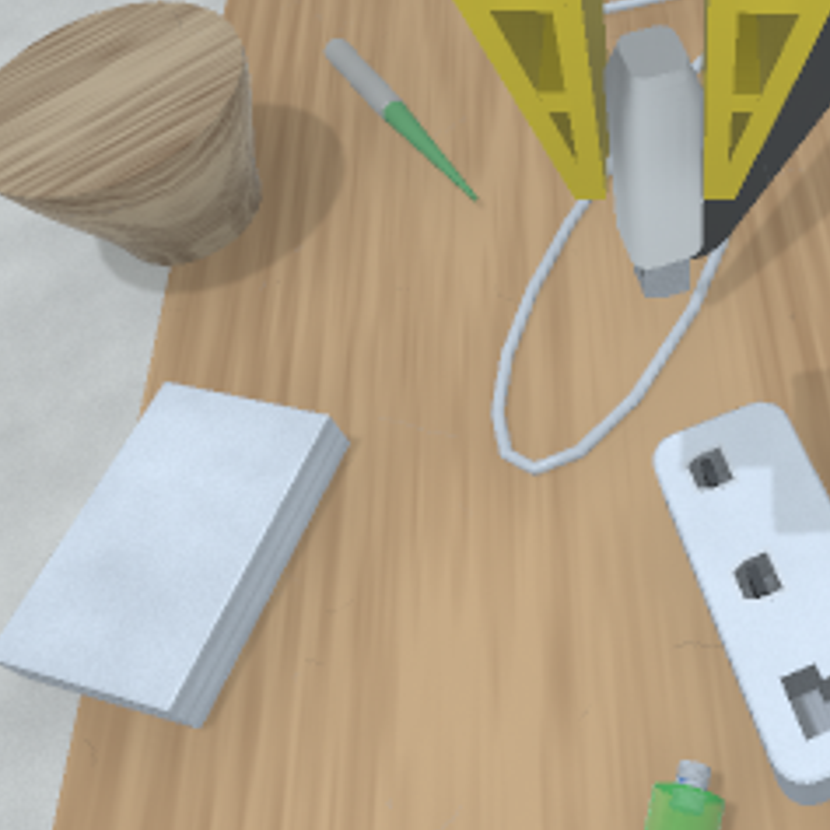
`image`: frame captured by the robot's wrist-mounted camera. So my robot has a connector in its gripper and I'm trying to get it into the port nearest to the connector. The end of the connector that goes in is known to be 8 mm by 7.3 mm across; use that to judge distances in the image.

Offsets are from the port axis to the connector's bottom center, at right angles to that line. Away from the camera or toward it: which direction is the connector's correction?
Toward the camera.
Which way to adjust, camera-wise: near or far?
Near.
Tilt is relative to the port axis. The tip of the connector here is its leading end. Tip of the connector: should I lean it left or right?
Right.
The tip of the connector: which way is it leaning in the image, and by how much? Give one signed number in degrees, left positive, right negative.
6.7°
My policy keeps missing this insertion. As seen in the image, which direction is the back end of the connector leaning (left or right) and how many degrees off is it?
Right, 6.7 degrees
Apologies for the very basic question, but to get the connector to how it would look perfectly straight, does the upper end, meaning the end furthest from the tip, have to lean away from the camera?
Yes
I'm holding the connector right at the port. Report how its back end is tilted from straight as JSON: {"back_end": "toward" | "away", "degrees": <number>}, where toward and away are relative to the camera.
{"back_end": "toward", "degrees": 5.6}
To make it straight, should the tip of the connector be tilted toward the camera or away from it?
The tip should be tilted 5.6° toward the camera.
